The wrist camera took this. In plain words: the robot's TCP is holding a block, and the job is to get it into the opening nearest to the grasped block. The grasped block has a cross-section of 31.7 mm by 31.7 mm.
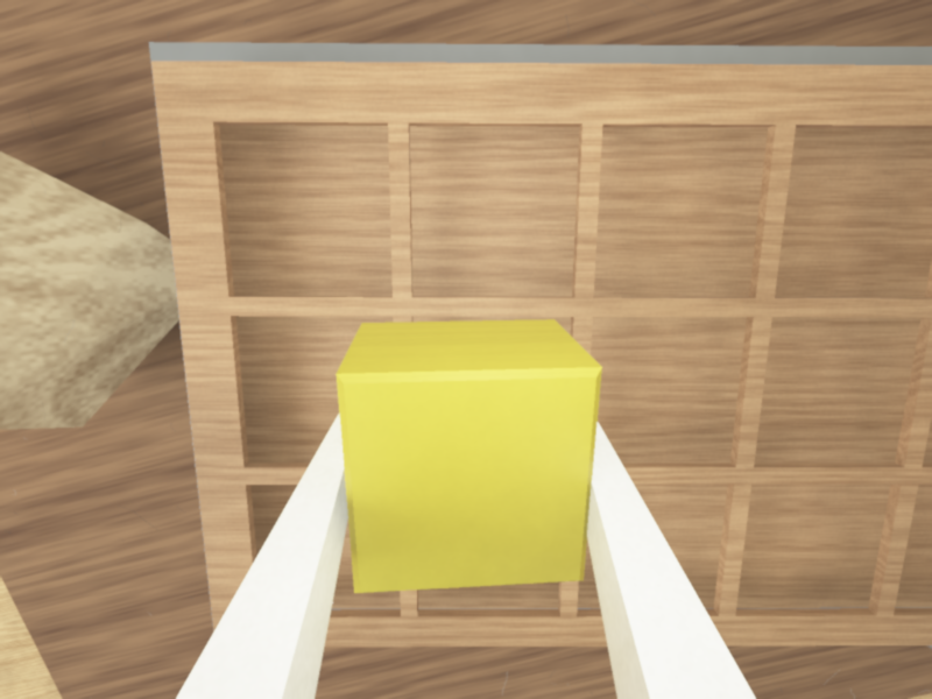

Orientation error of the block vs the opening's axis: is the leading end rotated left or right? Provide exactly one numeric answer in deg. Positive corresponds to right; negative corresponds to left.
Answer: -4
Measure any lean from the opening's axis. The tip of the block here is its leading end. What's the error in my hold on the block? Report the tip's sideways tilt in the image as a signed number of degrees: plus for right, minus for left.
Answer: -4°
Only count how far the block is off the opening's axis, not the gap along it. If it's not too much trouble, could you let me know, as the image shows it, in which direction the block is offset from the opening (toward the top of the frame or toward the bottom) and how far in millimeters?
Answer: Toward the top of the frame, 8 mm
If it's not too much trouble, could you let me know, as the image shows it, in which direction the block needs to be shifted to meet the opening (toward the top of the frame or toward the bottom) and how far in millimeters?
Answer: Toward the bottom of the frame, 8 mm
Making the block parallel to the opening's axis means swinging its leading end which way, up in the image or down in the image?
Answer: down
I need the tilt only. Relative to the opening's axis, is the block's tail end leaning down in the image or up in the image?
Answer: down
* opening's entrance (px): (491, 394)
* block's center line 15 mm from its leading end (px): (465, 449)
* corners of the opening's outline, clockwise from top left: (411, 316), (573, 316), (566, 467), (414, 467)
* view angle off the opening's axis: 17 degrees
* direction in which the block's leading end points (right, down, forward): [-0.07, -0.30, 0.95]
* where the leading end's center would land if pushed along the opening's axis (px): (460, 364)
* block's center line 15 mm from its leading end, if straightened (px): (458, 439)
